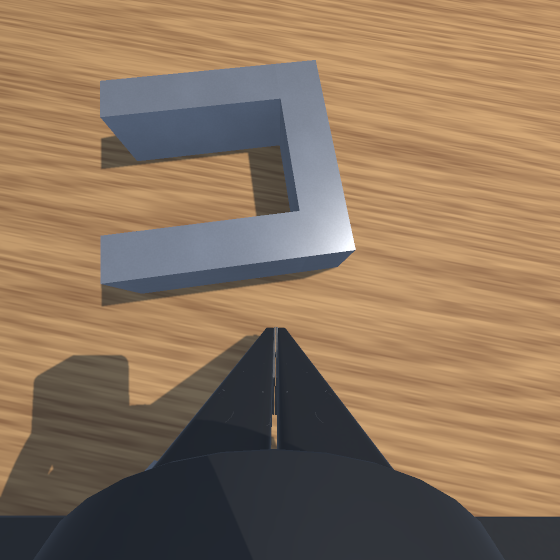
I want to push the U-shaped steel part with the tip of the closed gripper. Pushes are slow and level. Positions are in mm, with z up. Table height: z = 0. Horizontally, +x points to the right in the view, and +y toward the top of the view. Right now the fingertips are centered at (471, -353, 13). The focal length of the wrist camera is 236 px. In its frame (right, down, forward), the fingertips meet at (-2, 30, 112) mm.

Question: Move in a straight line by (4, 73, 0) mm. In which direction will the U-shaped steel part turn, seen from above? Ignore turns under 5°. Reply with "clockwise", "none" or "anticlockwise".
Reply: anticlockwise

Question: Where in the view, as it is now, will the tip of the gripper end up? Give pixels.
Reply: (283, 201)

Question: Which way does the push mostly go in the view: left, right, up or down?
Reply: up
